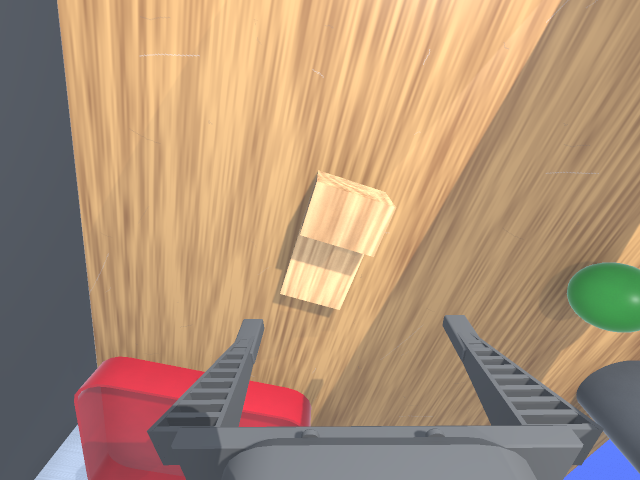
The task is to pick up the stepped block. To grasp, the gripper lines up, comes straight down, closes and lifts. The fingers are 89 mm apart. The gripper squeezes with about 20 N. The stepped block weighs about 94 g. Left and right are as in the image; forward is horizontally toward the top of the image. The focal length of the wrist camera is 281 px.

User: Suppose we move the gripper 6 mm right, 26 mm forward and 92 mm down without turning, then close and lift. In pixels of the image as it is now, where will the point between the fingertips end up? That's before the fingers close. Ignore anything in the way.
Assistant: (352, 211)

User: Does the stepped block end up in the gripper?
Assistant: Yes.
